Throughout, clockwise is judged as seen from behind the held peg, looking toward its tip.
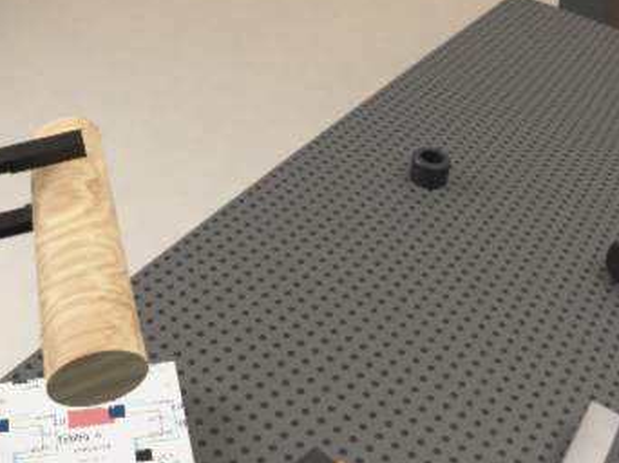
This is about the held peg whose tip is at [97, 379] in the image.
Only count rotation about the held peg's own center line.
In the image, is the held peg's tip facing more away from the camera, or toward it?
Toward
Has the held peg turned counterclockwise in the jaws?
No
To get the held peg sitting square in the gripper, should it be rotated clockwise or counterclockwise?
Counterclockwise
